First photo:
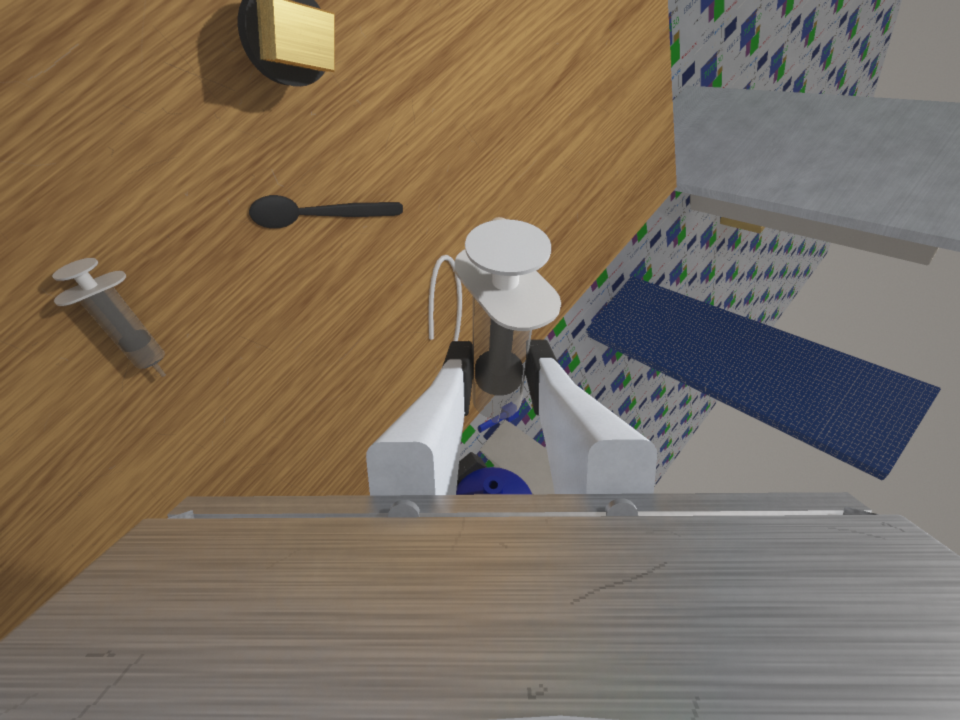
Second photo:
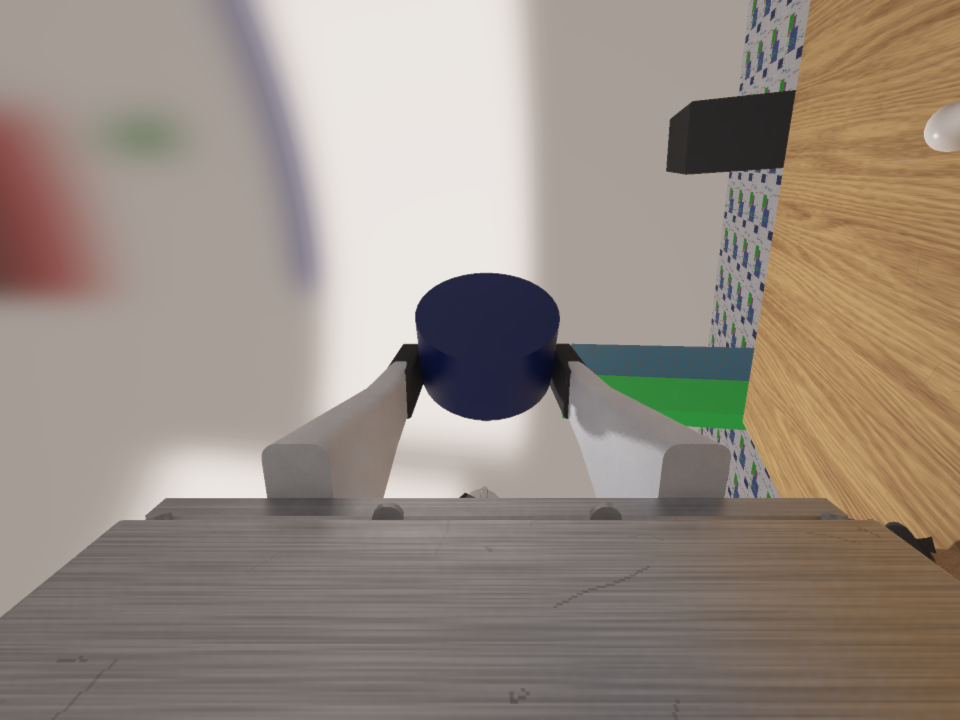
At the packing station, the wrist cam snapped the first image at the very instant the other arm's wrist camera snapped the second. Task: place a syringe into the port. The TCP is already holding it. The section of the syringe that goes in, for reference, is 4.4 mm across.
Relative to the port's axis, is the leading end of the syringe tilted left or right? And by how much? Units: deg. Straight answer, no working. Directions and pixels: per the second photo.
Right, 3°
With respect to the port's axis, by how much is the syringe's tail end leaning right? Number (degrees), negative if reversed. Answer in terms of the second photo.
-3
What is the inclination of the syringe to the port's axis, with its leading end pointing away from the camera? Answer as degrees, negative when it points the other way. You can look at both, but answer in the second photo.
0
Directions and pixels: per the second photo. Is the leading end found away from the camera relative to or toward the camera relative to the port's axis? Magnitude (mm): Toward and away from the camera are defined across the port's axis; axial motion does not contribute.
Away, 0.2 mm
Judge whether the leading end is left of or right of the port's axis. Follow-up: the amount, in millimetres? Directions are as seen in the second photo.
Left, 0.1 mm
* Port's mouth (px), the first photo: (493, 484)
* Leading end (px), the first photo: (495, 419)
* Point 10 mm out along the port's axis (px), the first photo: (493, 476)
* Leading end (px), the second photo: (484, 489)
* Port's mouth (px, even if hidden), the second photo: (485, 411)
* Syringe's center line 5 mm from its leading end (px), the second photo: (484, 494)
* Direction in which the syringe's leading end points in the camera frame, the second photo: [0.06, -0.73, -0.69]
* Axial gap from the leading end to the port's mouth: 65.3 mm
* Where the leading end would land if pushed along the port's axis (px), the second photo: (485, 410)
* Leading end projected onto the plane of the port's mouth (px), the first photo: (493, 484)
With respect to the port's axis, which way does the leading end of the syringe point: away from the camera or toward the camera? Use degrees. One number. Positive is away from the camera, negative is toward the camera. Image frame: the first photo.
3
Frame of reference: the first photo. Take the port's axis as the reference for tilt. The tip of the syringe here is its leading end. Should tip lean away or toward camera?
toward
